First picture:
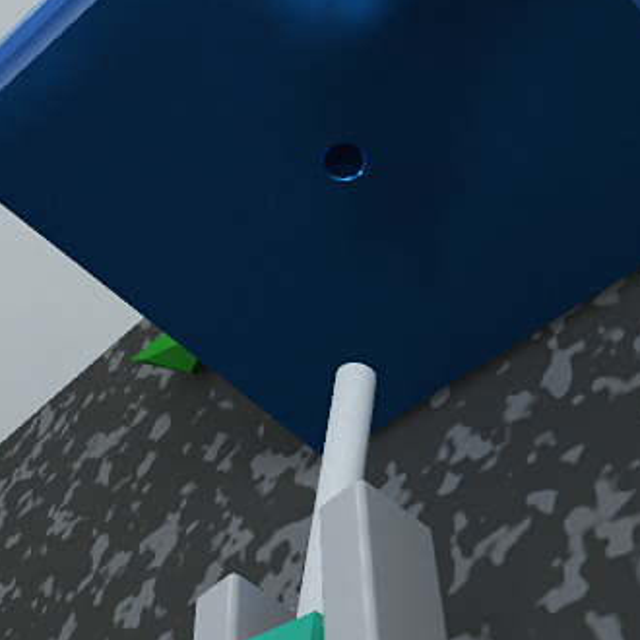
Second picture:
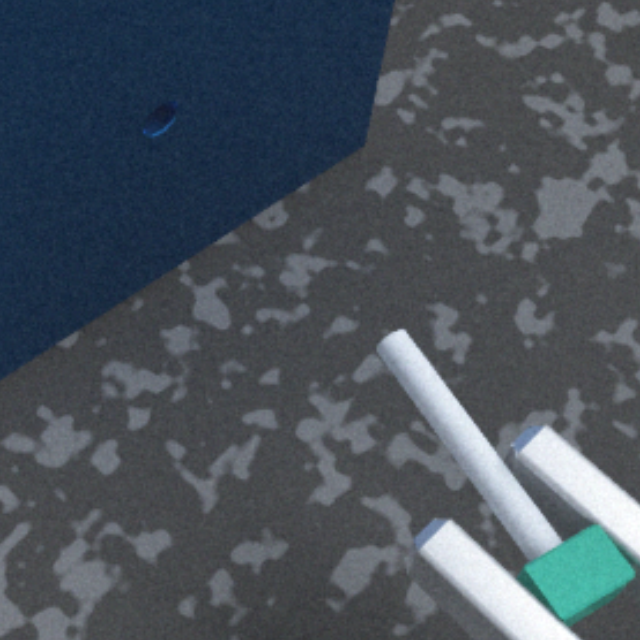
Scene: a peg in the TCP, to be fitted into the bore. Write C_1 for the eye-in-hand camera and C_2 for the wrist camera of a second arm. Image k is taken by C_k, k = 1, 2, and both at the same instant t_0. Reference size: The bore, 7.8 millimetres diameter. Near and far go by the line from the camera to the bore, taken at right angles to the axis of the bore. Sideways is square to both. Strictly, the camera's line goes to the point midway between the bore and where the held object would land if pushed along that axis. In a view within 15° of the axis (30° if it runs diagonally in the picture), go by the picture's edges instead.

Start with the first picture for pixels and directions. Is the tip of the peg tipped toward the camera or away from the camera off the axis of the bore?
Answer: Toward

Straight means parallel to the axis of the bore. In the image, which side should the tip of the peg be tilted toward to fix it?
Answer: Left

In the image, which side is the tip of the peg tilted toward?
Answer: Right

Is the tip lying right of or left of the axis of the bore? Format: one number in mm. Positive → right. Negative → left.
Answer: 3

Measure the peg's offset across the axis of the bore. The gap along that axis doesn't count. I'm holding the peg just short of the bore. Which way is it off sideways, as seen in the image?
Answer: Right.

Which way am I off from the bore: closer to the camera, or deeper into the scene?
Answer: Closer to the camera.

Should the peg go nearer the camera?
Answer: No
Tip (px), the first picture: [356, 376]
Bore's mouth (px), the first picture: [343, 161]
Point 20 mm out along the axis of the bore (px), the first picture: [340, 223]
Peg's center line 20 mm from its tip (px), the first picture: [339, 489]
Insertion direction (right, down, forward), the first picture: [0.05, -0.56, 0.82]
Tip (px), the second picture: [390, 340]
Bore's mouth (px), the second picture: [161, 119]
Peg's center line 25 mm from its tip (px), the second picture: [479, 461]
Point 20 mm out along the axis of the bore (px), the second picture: [227, 190]
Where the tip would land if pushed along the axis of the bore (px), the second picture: [176, 114]
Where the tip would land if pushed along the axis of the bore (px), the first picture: [362, 155]

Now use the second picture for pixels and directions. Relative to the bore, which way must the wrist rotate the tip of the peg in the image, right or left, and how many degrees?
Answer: Left, 6.7 degrees

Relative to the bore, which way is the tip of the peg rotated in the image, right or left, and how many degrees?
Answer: Right, 6.7 degrees
